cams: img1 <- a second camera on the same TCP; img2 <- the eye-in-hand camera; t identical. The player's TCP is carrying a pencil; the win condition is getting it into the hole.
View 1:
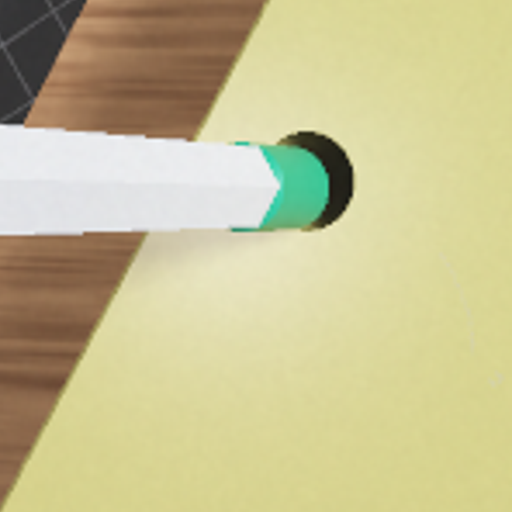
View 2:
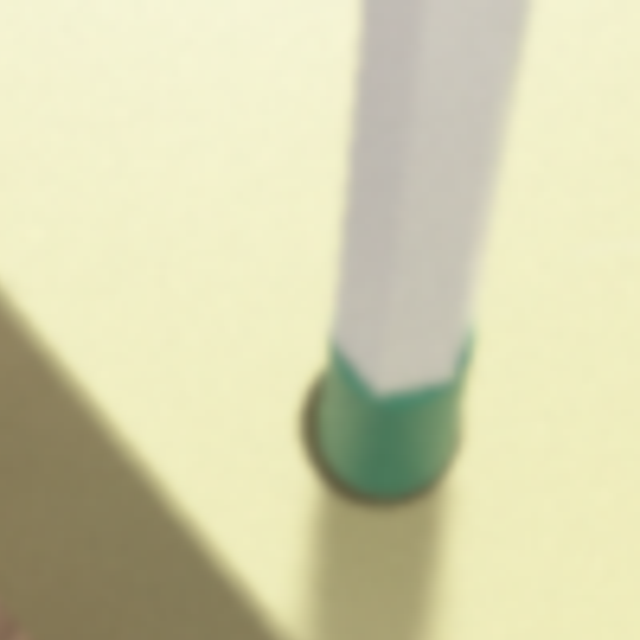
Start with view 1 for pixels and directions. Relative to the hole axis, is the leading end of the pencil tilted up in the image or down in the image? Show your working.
Leading end at (292, 188)
30 mm back along its center line: (146, 184)
If it were straight, that would be at (151, 200)
The difference has a component of 16.2 px up in the image
At about 14.08 px/mm, that's 16.2 / 14.08 = 1.2 mm
Its tail end leans asin(1.2 / 30) = 2° that way, so its leading end points down in the image
Answer: Down
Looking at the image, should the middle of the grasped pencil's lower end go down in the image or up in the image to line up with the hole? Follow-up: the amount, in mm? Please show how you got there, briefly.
Leading end at (292, 188), hole at (306, 181)
Gap along the axis ≈ 1.3 mm
Pushed straight in, it lands at (297, 187)
Its miss has a component of 5.9 px down in the image
Scale that way ≈ 11.27 px/mm
Offset = 5.9 / 11.27 = 0.5 mm
Answer: Up, 0.5 mm
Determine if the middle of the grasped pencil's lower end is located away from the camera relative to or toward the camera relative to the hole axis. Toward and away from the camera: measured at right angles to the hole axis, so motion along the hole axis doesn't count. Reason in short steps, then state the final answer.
View 1: leading end at (292, 188), hole at (306, 181)
View 2: leading end at (388, 434), hole at (381, 425)
Let g be the gap along the axis, d the offset away from view 1's camera, and s the offset downward in view 1
s ≈ 0.5 mm
In view 1 it looks 1.3 mm out along the axis: 0.32 g + 0.95 d = 1.3
In view 2 it looks -0.3 mm out along the axis: 0.4 g - 0.92 d - 0.06 s = -0.3
Solving: g = 1.4 mm, d = 0.9 mm
Answer: Away
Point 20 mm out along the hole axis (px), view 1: (222, 187)
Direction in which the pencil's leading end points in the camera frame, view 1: [0.21, 0.04, 0.98]
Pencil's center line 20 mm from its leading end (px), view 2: (412, 255)
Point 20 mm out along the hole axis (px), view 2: (421, 247)
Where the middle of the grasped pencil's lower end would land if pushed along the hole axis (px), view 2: (385, 444)
